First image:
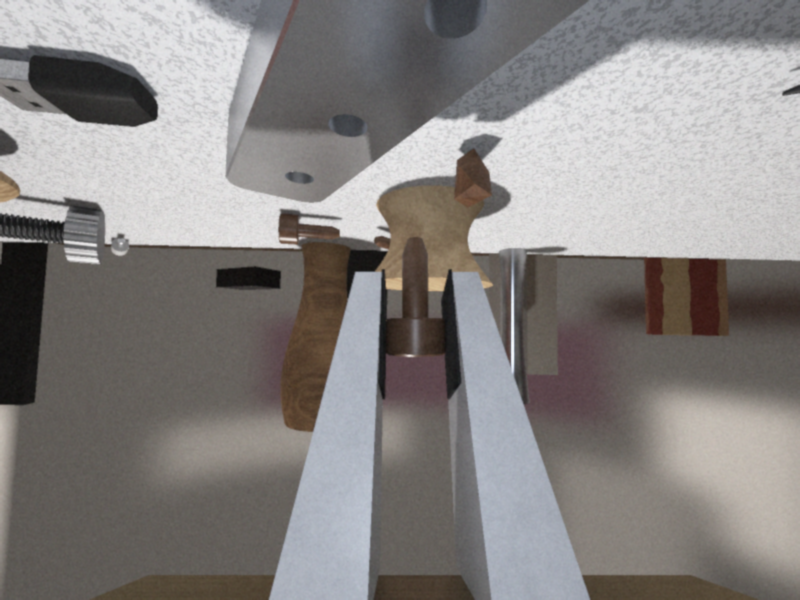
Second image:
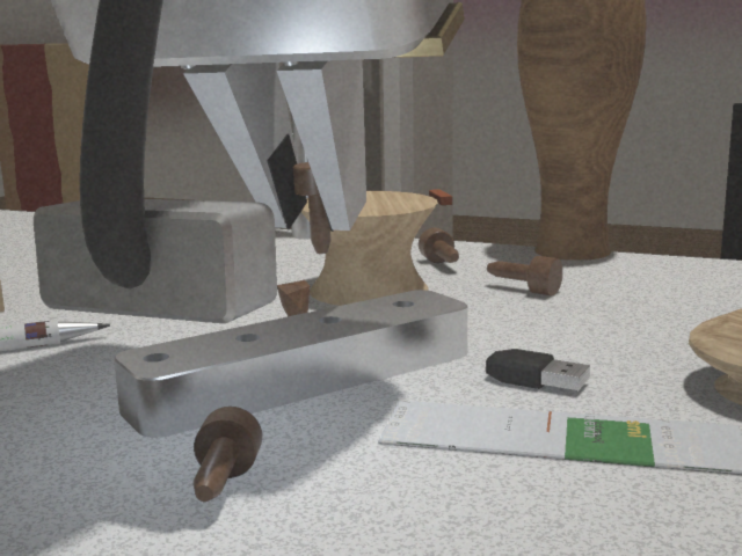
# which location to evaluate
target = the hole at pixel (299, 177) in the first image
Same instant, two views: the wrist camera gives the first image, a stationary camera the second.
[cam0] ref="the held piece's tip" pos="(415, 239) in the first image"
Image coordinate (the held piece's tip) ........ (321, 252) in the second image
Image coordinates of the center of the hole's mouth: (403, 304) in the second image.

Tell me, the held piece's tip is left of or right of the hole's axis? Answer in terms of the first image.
right

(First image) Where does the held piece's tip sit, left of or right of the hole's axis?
right
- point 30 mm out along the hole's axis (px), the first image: (295, 288)
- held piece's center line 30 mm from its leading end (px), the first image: (415, 348)
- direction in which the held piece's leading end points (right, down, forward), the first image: [0.00, -1.00, 0.09]
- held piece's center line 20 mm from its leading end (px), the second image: (318, 197)
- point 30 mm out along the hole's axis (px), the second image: (402, 218)
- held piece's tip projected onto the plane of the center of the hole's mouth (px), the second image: (323, 294)
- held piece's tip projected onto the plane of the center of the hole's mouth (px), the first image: (415, 184)

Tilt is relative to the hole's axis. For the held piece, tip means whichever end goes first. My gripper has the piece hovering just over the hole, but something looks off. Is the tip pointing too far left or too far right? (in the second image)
Too far right.
